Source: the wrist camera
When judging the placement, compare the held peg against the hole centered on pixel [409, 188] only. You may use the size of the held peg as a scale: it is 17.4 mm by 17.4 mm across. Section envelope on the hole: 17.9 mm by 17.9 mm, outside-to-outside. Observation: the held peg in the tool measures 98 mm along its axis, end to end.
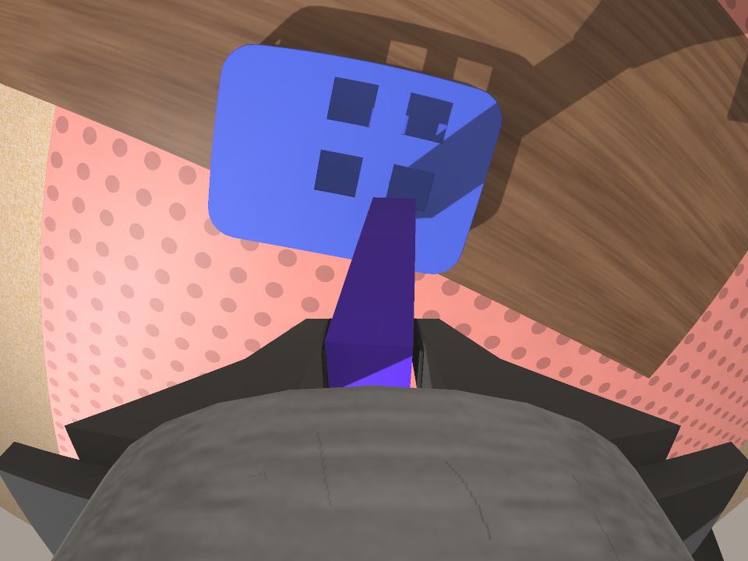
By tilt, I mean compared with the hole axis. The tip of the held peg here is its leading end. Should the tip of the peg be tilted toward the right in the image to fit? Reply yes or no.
no
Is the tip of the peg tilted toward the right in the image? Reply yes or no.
yes
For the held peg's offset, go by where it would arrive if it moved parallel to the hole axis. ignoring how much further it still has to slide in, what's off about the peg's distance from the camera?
it's too far
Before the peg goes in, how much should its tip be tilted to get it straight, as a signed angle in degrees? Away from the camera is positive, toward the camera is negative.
-2°
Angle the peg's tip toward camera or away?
toward
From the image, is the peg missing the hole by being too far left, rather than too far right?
Yes
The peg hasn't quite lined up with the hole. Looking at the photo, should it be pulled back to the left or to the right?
It should be pulled back to the right.
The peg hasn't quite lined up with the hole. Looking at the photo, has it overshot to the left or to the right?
It has overshot to the left.
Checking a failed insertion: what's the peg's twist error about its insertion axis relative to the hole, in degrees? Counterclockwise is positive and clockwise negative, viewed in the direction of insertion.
12°
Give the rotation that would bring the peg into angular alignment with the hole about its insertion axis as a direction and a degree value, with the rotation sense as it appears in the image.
clockwise 12 deg
